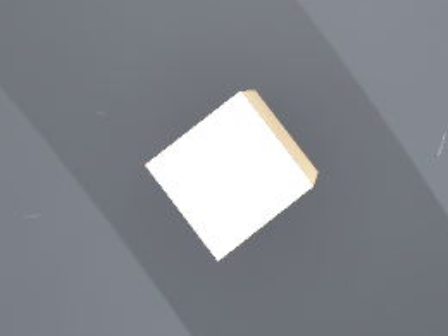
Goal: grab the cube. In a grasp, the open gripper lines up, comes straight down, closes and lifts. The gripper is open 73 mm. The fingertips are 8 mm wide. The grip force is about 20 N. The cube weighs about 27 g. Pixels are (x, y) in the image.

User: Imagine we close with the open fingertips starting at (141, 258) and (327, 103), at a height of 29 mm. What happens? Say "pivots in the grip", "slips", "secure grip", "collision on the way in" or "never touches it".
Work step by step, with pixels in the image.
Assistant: Way in: clear.
The fingers overlap it by 6 mm from their tips.
Width at the pads: 35 mm
Once gripped, the pads press on it head-on.
Weight: about 27 g
Center of mass: (238, 168), 2 mm horizontally from the middle of where it's gripped
The pads can hold that.
Answer: secure grip
